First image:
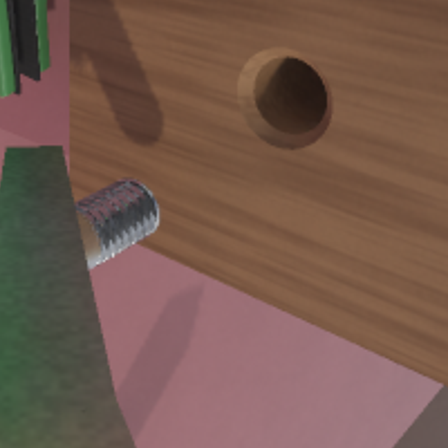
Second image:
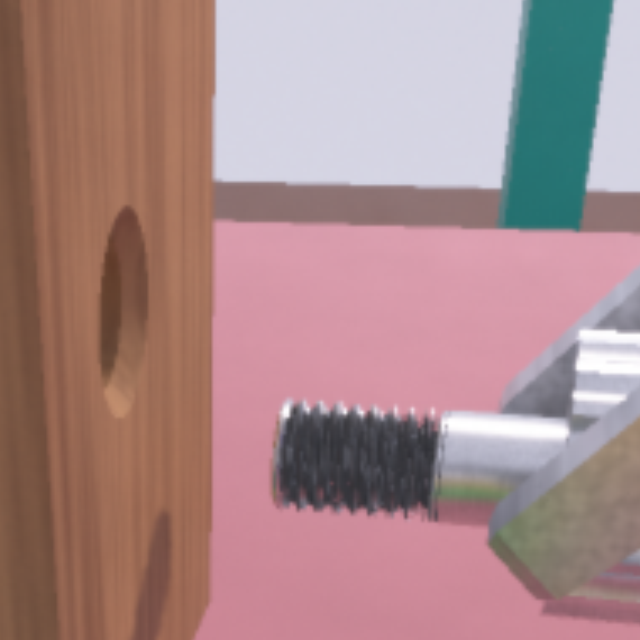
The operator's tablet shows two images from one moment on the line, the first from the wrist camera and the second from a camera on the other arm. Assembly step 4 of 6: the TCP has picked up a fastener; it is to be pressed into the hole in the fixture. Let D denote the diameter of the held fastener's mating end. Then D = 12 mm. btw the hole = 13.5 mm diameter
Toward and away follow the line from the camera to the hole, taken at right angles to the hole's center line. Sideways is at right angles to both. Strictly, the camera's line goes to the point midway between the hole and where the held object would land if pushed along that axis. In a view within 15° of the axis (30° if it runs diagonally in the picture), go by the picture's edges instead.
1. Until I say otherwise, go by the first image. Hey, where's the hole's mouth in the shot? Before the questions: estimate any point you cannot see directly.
(282, 99)

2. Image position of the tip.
(136, 206)

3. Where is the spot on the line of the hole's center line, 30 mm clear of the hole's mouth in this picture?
(172, 160)

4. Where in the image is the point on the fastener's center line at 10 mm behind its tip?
(101, 225)

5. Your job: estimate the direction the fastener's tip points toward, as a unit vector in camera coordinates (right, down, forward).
[0.72, -0.34, 0.61]

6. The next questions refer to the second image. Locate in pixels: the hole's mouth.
(124, 314)

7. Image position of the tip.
(280, 454)

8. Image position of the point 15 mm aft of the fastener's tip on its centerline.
(421, 465)

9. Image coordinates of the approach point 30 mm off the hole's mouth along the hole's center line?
(477, 334)

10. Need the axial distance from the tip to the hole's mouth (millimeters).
11

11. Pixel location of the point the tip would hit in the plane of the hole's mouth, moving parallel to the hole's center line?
(183, 446)

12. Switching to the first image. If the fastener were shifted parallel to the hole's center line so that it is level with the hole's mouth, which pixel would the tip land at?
(171, 186)

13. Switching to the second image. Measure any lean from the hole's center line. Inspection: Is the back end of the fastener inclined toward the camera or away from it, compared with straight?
The back end is inclined 2° toward the camera.

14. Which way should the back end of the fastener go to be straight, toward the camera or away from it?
Away from the camera, by 2°.

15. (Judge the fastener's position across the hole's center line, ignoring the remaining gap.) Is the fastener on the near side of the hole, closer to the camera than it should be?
No

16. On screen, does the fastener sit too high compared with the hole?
No

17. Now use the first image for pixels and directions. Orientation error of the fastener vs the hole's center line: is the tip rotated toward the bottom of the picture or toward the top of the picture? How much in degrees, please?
1 deg down
